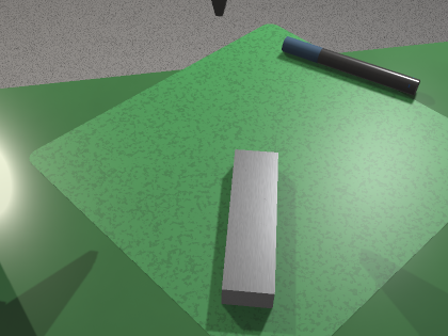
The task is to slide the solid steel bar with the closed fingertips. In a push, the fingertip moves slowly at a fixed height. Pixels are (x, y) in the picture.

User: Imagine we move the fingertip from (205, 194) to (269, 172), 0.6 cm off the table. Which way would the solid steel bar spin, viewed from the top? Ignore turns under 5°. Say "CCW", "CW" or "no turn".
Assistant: CW
